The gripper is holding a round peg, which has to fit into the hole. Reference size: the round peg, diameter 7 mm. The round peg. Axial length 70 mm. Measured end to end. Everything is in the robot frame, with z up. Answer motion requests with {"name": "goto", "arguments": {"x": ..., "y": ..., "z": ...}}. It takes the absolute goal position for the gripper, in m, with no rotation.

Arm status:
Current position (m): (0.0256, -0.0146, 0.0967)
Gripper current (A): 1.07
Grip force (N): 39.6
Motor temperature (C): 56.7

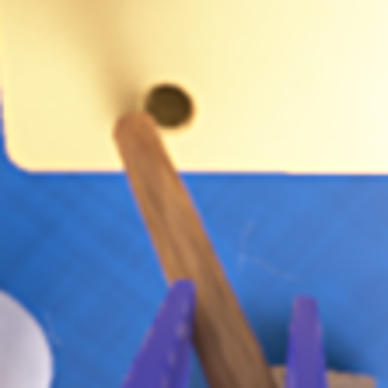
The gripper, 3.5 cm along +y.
{"name": "goto", "arguments": {"x": 0.0256, "y": 0.0204, "z": 0.0967}}
